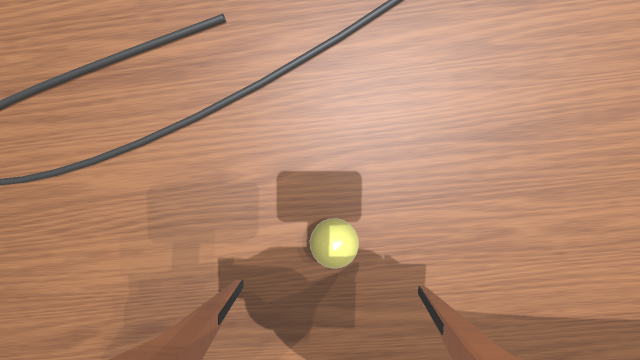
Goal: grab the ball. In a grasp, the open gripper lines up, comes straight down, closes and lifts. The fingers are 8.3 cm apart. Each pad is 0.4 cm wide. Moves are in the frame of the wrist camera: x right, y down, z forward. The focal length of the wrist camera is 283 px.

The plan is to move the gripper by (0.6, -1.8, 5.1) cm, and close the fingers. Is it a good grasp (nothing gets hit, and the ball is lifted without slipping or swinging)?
No.

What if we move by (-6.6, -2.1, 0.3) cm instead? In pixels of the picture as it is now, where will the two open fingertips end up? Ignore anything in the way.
(111, 237) and (278, 242)

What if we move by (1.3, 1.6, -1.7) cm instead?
(263, 336) and (463, 344)

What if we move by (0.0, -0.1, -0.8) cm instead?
(238, 286) and (424, 293)

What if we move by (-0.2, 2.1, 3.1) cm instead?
(254, 300) and (396, 305)

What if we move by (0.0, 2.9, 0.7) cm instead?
(247, 335) and (412, 343)

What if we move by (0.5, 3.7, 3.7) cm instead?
(267, 321) and (404, 327)

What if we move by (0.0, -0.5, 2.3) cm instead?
(254, 258) and (403, 263)
